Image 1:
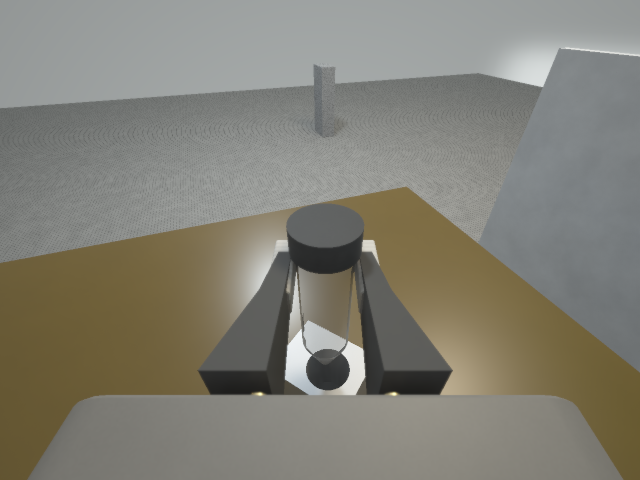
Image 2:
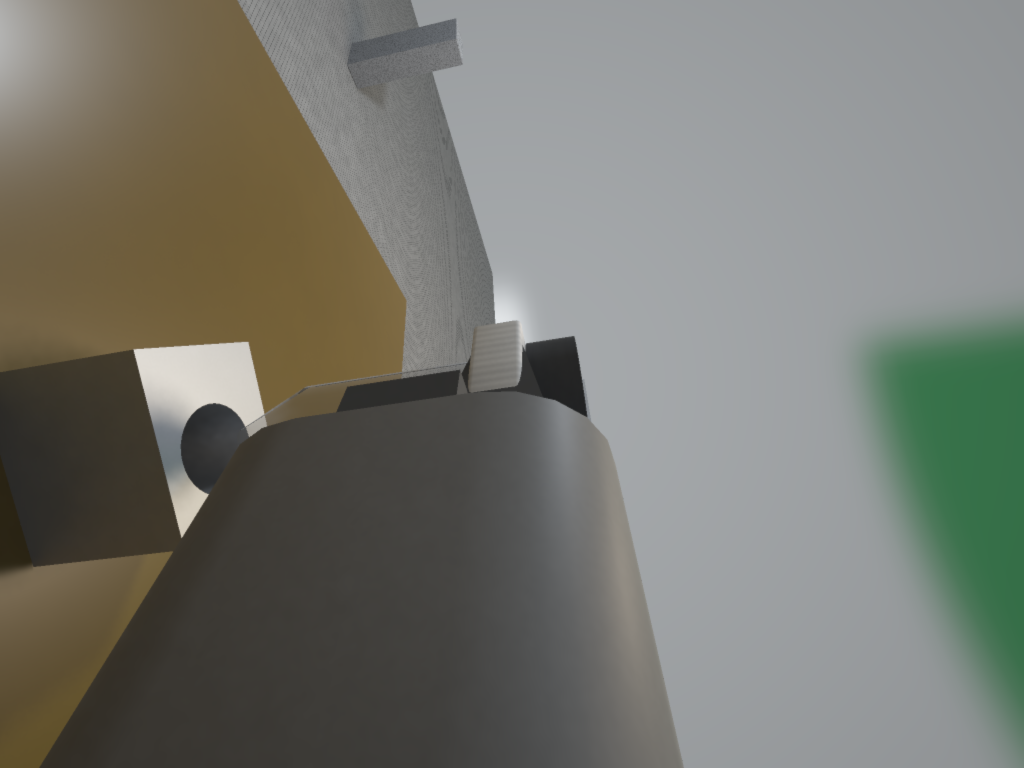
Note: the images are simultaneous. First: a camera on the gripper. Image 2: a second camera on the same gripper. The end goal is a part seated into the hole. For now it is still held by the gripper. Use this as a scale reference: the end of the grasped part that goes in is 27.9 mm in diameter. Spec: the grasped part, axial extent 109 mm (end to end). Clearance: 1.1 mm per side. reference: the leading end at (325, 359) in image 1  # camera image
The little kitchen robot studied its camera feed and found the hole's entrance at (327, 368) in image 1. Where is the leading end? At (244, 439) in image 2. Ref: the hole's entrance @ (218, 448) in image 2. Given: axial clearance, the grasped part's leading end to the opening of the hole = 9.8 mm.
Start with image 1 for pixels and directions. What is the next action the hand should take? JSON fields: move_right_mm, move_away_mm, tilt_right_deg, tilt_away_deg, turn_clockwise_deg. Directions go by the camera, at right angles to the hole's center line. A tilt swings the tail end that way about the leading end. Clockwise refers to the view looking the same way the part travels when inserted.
{"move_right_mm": 1.8, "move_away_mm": -0.6, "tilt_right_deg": 0, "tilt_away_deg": 0, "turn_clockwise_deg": 0}

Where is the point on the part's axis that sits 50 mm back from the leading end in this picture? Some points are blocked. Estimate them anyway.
(325, 311)

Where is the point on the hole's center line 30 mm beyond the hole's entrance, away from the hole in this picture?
(328, 343)

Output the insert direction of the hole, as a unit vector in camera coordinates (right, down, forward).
[0.00, 0.78, 0.63]

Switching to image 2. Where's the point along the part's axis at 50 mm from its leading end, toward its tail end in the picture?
(391, 418)

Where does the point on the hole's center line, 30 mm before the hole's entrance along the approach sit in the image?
(304, 436)

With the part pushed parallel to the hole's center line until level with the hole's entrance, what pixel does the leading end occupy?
(216, 443)

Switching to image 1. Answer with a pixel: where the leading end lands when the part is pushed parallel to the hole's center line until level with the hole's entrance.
(325, 367)

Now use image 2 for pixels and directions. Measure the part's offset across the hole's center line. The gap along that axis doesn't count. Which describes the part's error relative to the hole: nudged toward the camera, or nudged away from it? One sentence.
It's nudged toward the camera.

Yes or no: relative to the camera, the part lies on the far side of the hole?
No
